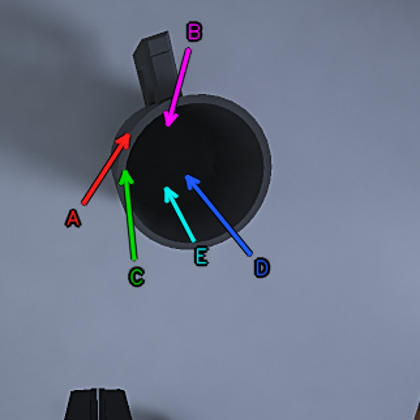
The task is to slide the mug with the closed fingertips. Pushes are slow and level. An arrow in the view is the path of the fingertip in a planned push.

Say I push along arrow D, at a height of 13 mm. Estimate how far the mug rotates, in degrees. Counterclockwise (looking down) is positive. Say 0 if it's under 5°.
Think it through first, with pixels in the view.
The push goes from (249, 253) to (187, 176).
In the view, it goes mostly up.
The center of mass is at (172, 154). Projected to the push's height, it's at (165, 151).
The push's line passes through the center of mass.
Pushing up, through the center of mass, slides it with almost no turn.
Answer: 0
